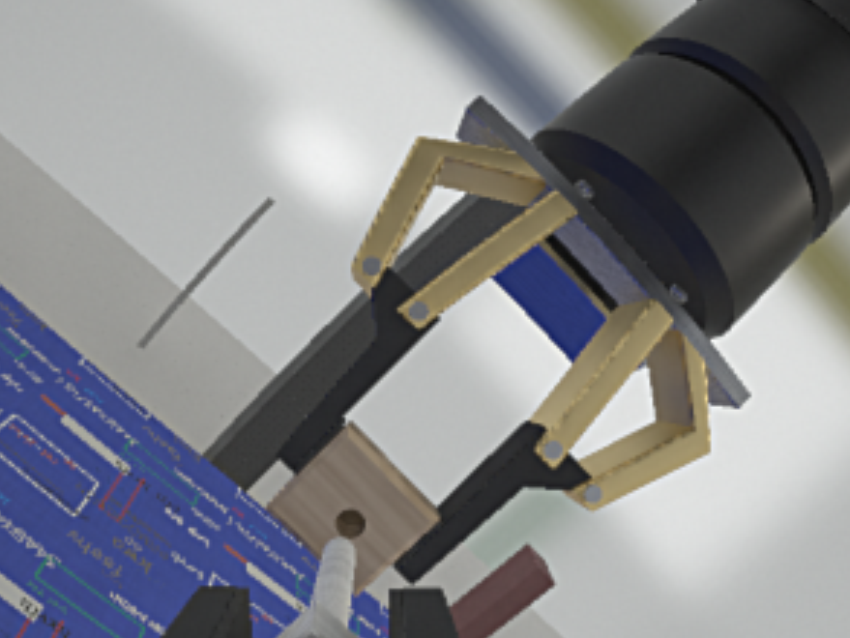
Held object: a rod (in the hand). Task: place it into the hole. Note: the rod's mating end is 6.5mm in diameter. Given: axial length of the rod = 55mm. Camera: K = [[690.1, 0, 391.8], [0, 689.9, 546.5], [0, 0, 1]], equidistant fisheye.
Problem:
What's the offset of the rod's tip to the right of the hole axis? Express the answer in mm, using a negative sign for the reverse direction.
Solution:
-0.7
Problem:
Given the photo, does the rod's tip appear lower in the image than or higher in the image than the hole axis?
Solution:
Higher
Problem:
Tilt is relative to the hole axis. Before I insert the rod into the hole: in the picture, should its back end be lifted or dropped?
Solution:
Lifted
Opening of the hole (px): [350, 523]
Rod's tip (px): [339, 553]
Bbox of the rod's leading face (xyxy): [323, 538, 355, 568]
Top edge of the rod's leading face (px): [339, 538]
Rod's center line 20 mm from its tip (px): [332, 593]
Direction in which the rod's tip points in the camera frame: [-0.01, -0.33, 0.94]
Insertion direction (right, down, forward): [-0.01, -0.27, 0.96]
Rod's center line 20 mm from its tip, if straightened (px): [332, 586]
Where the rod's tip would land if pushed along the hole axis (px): [347, 519]
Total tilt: 3 degrees
